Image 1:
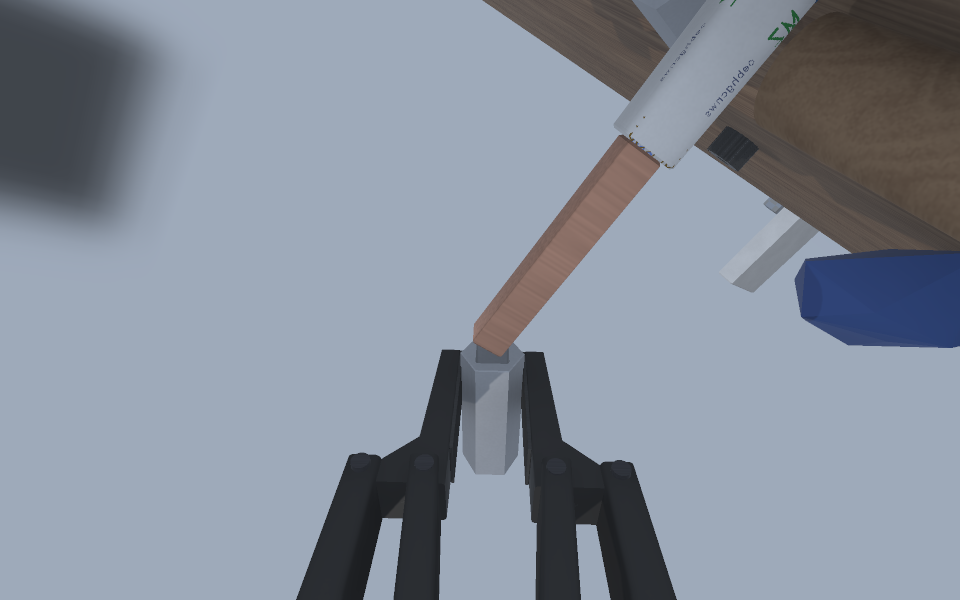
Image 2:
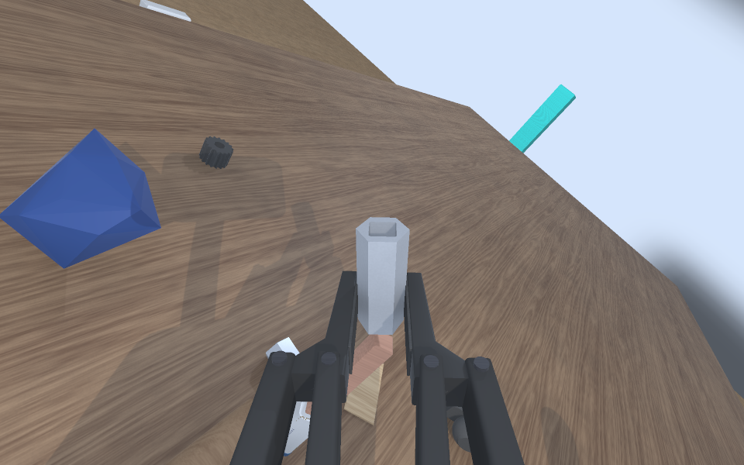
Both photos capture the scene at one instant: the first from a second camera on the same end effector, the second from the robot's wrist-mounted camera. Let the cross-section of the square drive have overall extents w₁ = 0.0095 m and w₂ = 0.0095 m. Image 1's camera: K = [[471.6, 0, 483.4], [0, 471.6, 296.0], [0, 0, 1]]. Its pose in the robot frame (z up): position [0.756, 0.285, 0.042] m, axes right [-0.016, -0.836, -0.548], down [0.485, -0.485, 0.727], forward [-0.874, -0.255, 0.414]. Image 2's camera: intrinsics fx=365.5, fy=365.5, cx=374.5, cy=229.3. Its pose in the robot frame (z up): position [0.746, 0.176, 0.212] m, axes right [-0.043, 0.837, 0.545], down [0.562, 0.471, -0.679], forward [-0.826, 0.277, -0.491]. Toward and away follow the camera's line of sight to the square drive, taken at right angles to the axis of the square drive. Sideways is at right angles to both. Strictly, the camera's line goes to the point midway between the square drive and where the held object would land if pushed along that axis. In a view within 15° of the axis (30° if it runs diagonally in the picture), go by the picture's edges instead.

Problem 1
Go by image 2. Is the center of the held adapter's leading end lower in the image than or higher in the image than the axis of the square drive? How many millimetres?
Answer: higher, 7.3 mm

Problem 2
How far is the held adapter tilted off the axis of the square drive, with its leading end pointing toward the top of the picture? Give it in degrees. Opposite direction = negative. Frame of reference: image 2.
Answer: -29

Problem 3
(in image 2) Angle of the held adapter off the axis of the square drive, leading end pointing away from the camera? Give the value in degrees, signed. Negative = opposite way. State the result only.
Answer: 17
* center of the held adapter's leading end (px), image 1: [492, 352]
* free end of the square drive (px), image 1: [486, 341]
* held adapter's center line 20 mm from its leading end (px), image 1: [491, 401]
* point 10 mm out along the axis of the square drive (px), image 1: [467, 365]
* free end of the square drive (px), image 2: [384, 340]
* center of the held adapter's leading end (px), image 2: [380, 319]
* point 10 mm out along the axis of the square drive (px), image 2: [398, 327]
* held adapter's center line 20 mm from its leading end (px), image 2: [381, 283]
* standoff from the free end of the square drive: 5.2 mm
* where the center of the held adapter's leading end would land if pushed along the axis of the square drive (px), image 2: [374, 326]
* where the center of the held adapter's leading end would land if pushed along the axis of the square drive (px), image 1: [502, 341]

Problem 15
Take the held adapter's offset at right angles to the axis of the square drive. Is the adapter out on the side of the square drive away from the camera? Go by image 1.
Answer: Yes

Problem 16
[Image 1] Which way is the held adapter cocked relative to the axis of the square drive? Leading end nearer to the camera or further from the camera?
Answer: nearer
